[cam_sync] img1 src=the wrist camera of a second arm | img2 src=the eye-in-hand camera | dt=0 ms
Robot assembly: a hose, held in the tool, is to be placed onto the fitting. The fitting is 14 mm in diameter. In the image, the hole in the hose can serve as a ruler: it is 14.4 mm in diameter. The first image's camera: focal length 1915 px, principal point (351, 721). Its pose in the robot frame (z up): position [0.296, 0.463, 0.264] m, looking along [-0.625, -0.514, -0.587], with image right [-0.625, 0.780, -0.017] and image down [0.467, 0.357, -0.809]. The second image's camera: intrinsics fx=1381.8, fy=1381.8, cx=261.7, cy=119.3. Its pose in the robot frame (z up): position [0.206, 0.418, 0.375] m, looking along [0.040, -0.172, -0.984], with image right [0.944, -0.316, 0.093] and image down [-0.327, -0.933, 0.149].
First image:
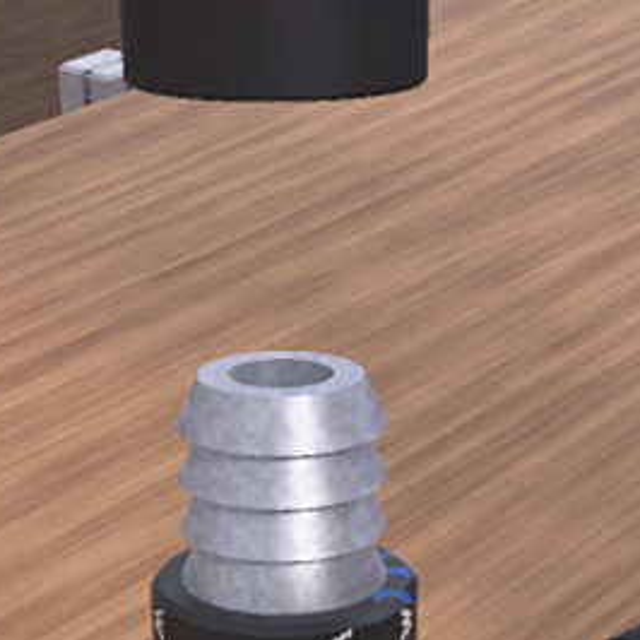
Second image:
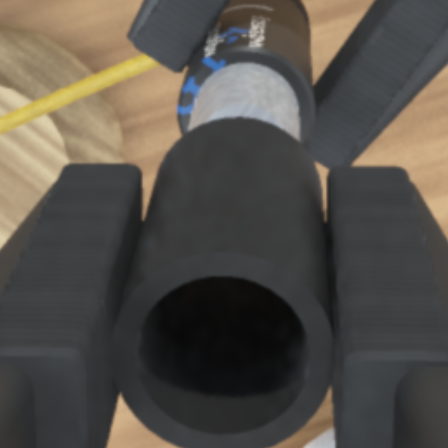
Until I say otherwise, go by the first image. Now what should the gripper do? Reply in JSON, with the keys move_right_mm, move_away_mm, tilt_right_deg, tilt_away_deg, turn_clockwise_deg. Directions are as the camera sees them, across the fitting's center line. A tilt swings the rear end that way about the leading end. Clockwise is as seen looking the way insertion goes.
{"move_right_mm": 0.0, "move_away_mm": 0.0, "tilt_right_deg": 0, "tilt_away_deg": 0, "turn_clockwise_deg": 0}
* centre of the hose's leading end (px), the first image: (275, 81)
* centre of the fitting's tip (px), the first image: (280, 373)
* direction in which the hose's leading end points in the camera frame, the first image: [0.00, 0.90, 0.44]
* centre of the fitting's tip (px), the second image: (242, 146)
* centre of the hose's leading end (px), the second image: (238, 197)
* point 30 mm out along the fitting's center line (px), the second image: (234, 236)
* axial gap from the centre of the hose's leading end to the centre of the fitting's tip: 18 mm
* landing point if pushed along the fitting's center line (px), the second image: (242, 146)
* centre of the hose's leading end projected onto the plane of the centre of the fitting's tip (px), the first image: (280, 373)
